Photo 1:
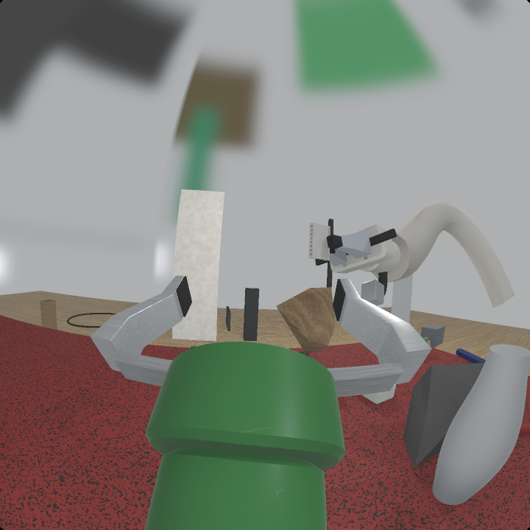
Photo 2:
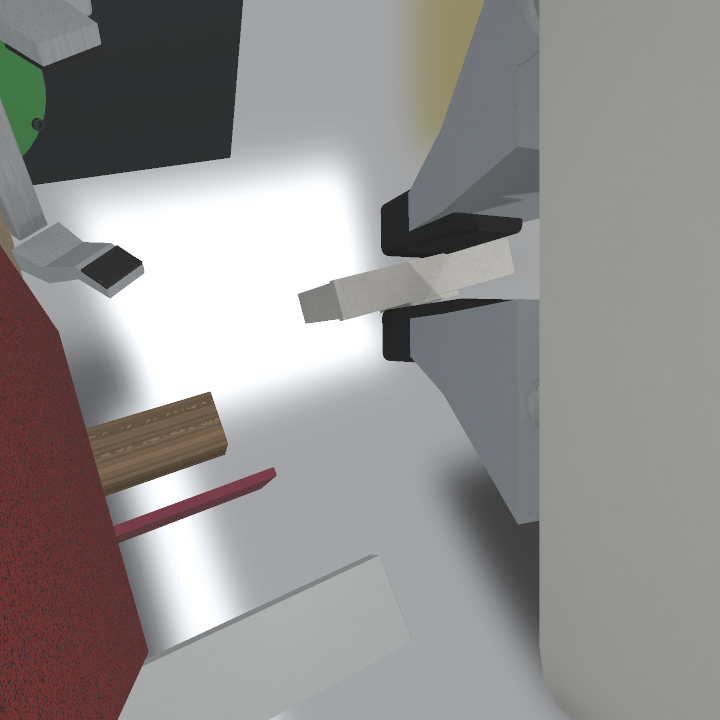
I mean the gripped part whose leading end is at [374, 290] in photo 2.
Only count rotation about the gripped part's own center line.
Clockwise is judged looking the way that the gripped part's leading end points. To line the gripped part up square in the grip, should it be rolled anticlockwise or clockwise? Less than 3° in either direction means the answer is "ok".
Clockwise
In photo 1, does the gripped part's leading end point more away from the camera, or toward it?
Toward
